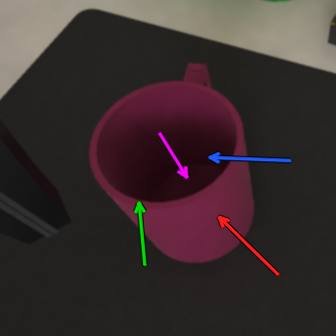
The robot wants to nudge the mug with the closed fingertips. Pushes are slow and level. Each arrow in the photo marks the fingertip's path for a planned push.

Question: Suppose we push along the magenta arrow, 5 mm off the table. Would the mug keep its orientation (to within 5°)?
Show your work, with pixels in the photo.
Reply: The push goes from (159, 133) to (186, 176).
In the photo, it goes mostly down.
The center of mass is at (191, 177). Projected to the push's height, it's at (200, 199).
The push's line passes through the center of mass.
Pushing down, through the center of mass, slides it with almost no turn.
Answer: Yes.
